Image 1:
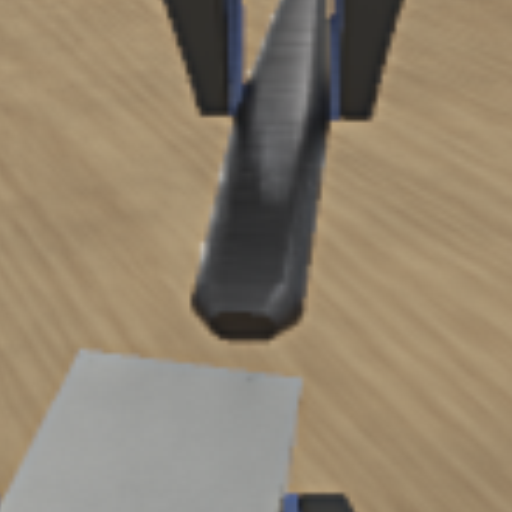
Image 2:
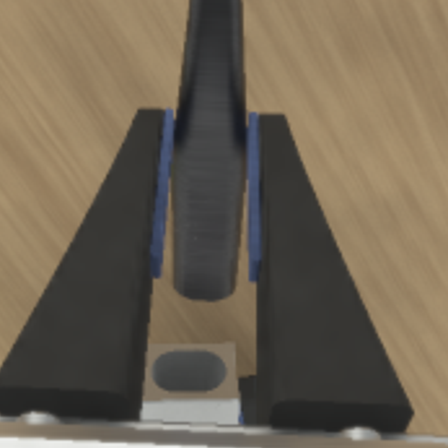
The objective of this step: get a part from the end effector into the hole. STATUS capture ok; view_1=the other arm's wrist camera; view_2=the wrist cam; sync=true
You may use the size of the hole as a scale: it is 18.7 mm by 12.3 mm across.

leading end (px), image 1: (243, 327)
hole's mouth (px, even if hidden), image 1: (185, 432)
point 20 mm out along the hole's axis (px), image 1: (212, 349)
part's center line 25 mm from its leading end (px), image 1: (265, 208)
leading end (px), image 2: (204, 291)
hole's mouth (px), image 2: (188, 370)
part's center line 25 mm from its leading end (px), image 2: (206, 227)
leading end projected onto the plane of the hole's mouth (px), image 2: (201, 372)
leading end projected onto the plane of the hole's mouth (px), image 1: (212, 432)
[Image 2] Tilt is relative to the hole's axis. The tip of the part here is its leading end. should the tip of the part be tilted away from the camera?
no
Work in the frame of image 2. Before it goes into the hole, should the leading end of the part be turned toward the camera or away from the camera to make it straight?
toward
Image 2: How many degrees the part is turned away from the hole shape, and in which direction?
4° clockwise
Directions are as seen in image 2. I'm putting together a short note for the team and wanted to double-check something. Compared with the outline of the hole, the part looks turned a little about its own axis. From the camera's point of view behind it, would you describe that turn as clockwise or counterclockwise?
Clockwise
